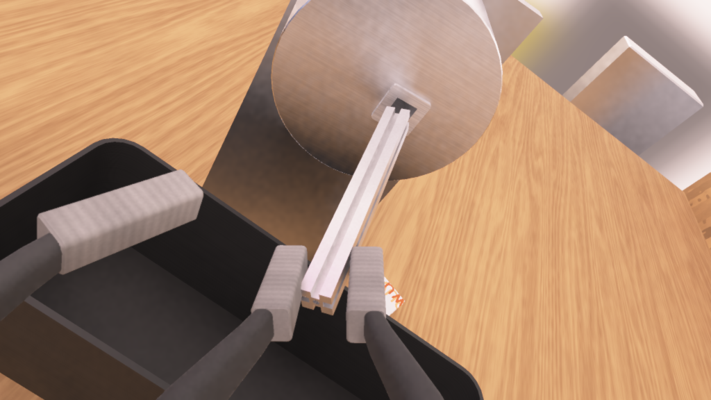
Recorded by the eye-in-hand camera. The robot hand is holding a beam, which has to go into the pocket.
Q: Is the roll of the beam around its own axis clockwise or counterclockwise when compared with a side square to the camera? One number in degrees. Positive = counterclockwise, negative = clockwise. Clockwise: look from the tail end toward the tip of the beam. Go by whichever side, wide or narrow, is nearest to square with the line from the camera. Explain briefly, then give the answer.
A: Across its tip, its midline runs from (386, 115) to (409, 119)
Square to the camera, that would run from (387, 113) to (408, 122)
So it's rolled about 17° counterclockwise
So: 17
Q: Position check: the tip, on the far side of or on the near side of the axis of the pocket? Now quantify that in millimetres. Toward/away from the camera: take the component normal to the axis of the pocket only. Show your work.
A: Tip at (397, 117), pocket at (400, 111)
Gap along the axis ≈ 6.1 mm
Pushed straight in, it lands at (397, 110)
Its miss has a component of 1.8 px to the near side
Scale that way ≈ 1.98 px/mm
Offset = 1.8 / 1.98 = 0.9 mm
So: near side, 0.9 mm
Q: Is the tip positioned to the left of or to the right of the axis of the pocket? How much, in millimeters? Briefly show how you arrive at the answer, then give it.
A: Tip at (397, 117), pocket at (400, 111)
Gap along the axis ≈ 6.1 mm
Pushed straight in, it lands at (397, 110)
Its miss has a component of 2.8 px left
Scale that way ≈ 2.31 px/mm
Offset = 2.8 / 2.31 = 1.2 mm
So: left, 1.2 mm
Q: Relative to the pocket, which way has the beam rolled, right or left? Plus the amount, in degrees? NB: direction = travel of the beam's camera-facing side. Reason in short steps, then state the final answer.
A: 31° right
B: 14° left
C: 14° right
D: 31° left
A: Across its tip, its midline runs from (386, 115) to (409, 119)
Matched to the pocket, that would run from (388, 111) to (407, 124)
So it's rolled about 31° left
So: D
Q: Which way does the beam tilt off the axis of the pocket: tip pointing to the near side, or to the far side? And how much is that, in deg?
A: near side, 4°
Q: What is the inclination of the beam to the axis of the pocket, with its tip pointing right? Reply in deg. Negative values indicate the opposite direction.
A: 14
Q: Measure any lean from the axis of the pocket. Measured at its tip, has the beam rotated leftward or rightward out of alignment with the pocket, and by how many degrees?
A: Rightward, 14°
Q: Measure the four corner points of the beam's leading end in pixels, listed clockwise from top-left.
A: (386, 106), (409, 110), (408, 129), (386, 125)
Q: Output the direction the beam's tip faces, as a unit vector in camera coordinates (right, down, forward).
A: [0.32, -0.70, 0.64]
